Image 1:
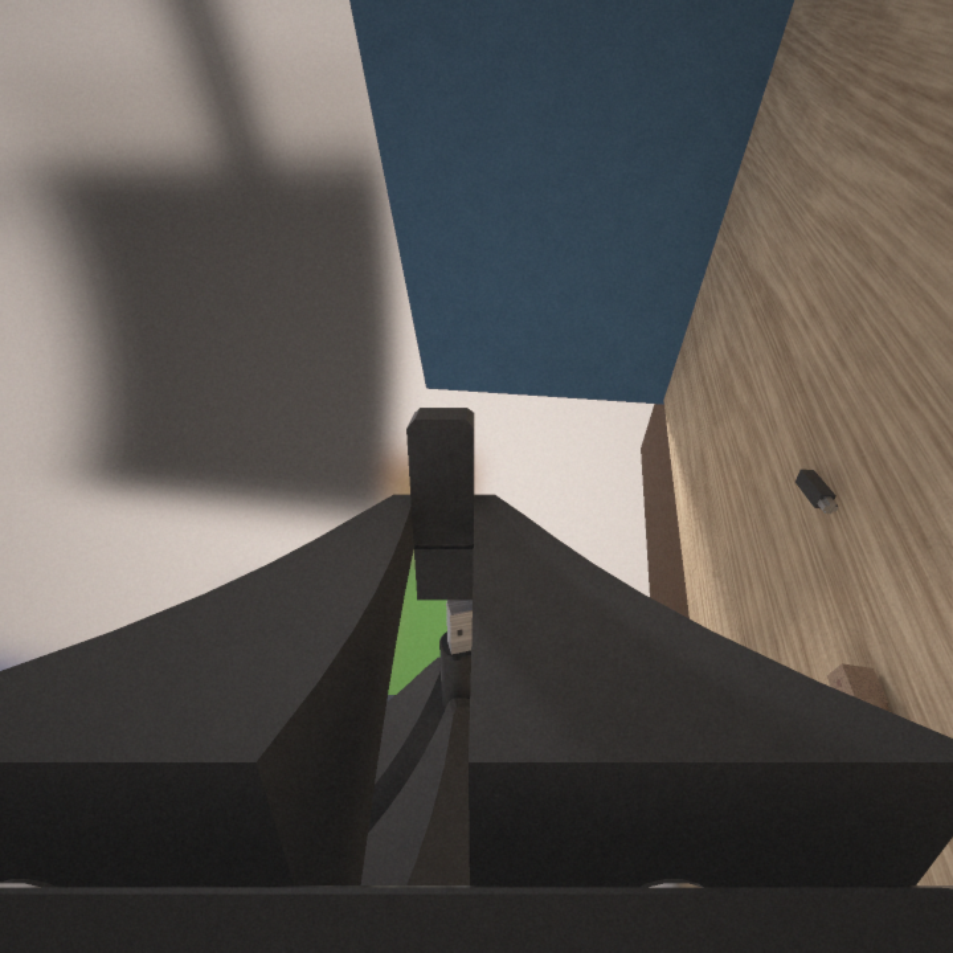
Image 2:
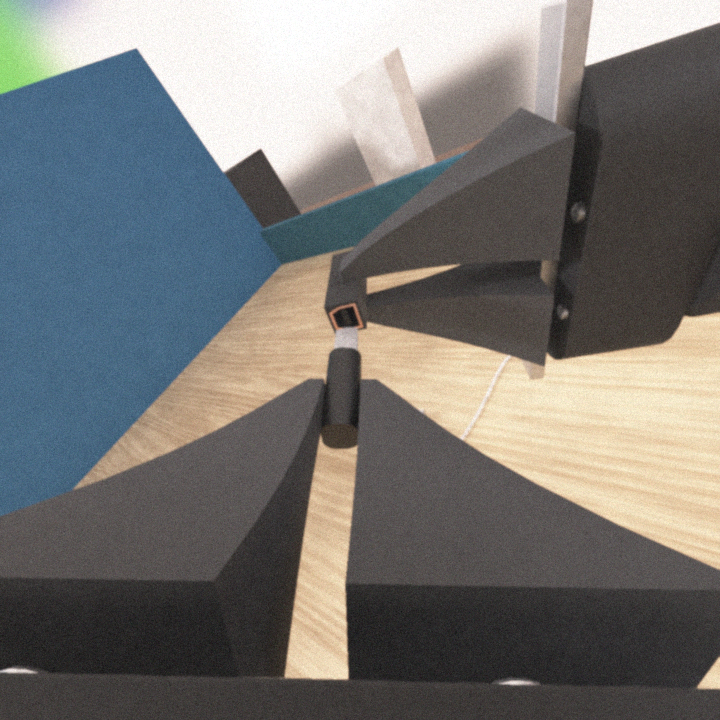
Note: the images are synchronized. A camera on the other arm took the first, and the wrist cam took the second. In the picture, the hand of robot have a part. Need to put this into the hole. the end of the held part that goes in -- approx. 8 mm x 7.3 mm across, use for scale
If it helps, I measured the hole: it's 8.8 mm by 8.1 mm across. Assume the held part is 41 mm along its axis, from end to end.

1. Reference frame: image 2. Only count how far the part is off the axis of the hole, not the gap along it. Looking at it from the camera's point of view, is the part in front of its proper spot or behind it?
behind
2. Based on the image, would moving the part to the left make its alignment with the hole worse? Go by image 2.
No
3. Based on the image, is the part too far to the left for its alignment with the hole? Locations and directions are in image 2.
No
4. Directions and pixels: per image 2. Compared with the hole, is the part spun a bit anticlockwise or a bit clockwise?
clockwise
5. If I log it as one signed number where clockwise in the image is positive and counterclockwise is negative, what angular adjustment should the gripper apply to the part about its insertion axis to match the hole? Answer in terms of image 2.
-15°
